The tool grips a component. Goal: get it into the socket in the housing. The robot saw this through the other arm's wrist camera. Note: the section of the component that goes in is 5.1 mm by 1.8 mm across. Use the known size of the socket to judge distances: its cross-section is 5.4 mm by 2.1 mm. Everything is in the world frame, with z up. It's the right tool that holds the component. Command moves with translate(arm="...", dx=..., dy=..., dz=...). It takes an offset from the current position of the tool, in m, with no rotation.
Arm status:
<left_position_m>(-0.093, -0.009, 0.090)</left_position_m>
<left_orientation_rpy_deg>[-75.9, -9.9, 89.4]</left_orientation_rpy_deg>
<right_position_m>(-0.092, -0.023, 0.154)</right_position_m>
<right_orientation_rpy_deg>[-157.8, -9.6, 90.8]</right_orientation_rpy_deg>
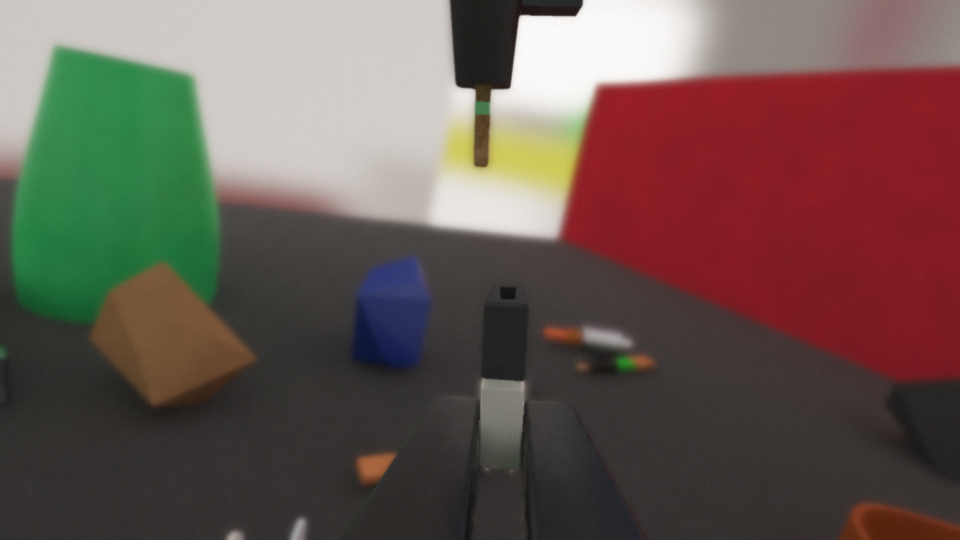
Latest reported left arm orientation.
[-75.9, -9.9, 89.4]
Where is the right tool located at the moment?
(-0.092, -0.023, 0.154)
